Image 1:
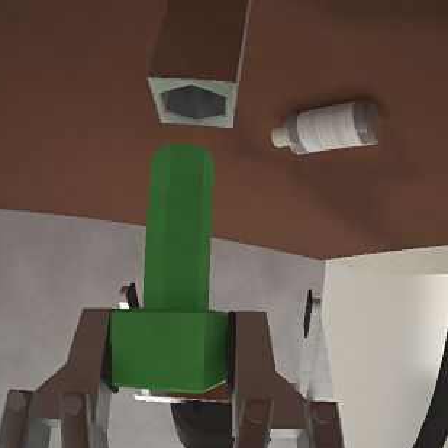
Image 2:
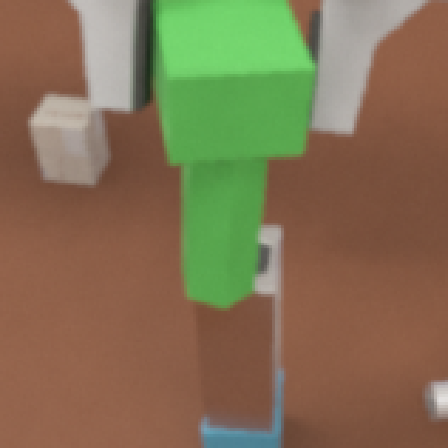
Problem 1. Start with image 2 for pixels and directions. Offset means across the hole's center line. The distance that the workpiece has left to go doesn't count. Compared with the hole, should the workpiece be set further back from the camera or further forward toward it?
Further back

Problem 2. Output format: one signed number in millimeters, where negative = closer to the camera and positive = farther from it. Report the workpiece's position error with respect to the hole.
-15.2

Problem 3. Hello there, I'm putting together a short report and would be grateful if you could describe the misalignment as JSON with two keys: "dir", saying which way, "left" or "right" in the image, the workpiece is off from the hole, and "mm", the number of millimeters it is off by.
{"dir": "left", "mm": 4.9}

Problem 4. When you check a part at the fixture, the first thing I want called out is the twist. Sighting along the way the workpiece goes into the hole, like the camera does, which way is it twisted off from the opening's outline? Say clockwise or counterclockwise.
counterclockwise

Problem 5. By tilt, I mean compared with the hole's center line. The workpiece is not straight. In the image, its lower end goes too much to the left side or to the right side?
left
